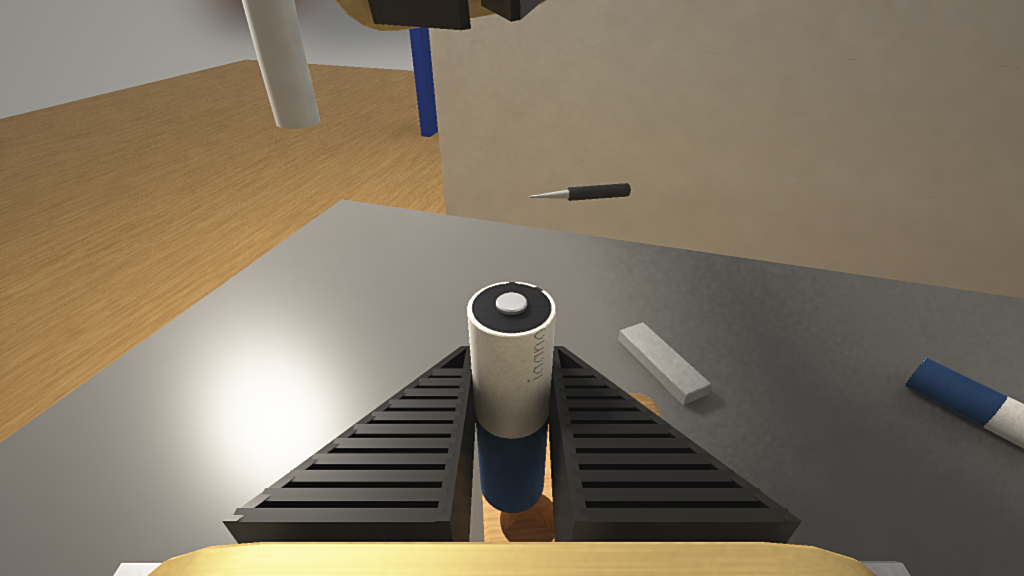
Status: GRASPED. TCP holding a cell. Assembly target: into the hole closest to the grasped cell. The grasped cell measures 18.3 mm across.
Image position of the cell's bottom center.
[512, 482]

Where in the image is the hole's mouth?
[529, 519]

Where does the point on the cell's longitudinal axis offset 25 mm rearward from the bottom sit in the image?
[512, 428]

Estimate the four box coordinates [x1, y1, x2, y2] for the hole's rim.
[499, 491, 559, 550]

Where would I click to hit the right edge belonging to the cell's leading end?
[544, 483]

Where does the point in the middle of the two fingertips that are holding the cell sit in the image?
[512, 365]

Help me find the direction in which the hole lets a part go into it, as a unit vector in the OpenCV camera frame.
[0.00, 0.81, 0.59]

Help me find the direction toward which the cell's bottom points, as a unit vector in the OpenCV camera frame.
[0.00, 0.81, 0.59]

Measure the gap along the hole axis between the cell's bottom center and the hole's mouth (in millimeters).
27

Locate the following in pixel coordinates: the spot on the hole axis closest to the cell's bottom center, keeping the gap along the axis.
[531, 472]

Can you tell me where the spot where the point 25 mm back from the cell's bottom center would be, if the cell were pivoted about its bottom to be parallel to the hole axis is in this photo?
[512, 428]

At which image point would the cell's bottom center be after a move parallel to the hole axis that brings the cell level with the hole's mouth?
[512, 529]

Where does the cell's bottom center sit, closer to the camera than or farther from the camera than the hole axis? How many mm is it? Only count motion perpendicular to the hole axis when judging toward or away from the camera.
4 mm closer
